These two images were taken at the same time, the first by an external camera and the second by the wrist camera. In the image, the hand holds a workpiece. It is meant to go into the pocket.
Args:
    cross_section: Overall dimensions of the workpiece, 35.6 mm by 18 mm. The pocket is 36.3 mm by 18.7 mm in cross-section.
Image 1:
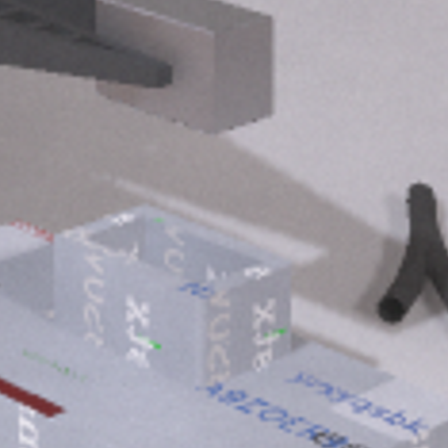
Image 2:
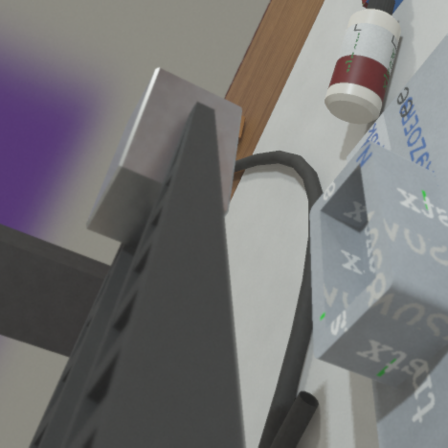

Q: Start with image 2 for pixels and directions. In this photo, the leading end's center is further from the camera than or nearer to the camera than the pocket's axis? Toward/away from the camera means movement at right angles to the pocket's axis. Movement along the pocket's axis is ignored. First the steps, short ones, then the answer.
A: Image 2: leading end at [218, 182], pocket at [344, 239]
Image 1: leading end at [182, 106], pocket at [171, 249]
Let g be the gap along the axis, d the offset away from image 2's camera, and s the offset downward in image 2
s ≈ -0.3 mm
In image 2 it looks 30.0 mm out along the axis: 0.9 g + 0.43 d = 30.0
In image 1 it looks 2.2 mm across the axis (right is positive): 0.99 d + 0.11 s = 2.2
Solving: g = 32.3 mm, d = 2.3 mm
Answer: Further
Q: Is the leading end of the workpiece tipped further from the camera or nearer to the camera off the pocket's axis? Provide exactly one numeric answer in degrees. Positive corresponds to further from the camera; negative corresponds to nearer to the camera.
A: 0
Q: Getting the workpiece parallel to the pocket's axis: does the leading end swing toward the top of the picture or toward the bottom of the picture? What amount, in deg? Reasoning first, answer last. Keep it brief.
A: Leading end at [218, 182]
20 mm back along its center line: [133, 144]
If it were straight, that would be at [133, 144]
The difference has a component of 0.1 px toward the bottom of the picture
At about 4.82 px/mm, that's 0.1 / 4.82 = 0.0 mm
Its tail end leans asin(0.0 / 20) = 0° that way
Answer: 0°
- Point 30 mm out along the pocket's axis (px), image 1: [172, 115]
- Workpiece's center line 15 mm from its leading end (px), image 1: [183, 38]
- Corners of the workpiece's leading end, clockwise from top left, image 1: [98, 95], [155, 78], [269, 117], [212, 135]
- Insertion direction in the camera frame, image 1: [0.00, 0.99, 0.16]
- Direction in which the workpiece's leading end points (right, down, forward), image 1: [-0.01, 0.99, 0.16]
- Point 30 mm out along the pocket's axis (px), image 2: [228, 188]
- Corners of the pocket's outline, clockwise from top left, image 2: [360, 162], [376, 277], [325, 329], [319, 210]
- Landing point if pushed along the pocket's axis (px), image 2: [340, 236]
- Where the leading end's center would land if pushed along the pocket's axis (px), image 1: [181, 250]
